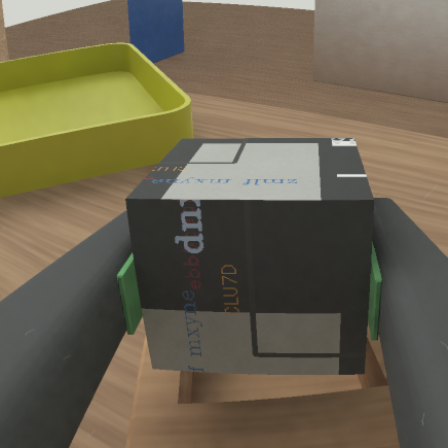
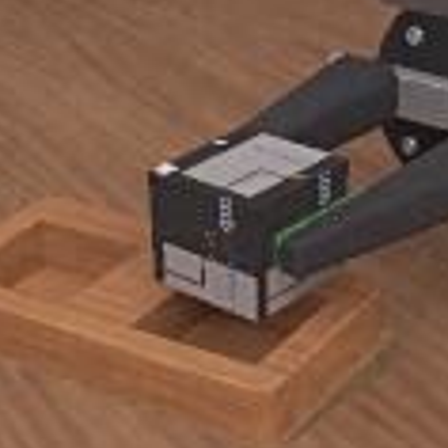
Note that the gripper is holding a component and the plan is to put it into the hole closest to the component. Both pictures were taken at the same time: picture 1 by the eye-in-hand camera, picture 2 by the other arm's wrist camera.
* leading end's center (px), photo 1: (264, 316)
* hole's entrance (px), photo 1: (274, 337)
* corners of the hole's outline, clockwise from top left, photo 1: (186, 295), (344, 285), (388, 385), (177, 404)
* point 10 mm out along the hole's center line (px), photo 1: (272, 295)
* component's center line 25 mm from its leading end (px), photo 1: (259, 188)
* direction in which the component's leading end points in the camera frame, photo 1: [0.00, 0.95, 0.30]
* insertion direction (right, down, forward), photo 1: [0.00, 0.95, 0.30]
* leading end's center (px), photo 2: (249, 274)
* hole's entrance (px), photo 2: (231, 312)
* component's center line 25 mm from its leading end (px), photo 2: (248, 182)
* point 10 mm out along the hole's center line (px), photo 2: (230, 278)
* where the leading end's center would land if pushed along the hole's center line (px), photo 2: (250, 305)
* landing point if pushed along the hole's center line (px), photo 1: (266, 354)

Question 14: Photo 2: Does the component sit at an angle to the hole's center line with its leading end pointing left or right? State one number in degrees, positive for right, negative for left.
0

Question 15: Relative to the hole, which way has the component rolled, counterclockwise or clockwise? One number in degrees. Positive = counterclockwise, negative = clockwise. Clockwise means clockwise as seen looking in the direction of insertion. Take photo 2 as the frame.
-9

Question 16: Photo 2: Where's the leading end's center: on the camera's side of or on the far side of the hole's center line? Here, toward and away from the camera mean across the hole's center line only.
far side

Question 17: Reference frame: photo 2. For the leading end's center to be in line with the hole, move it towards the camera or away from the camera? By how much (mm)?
towards, 4 mm

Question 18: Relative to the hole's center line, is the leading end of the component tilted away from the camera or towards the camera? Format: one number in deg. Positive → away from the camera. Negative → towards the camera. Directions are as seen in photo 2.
0
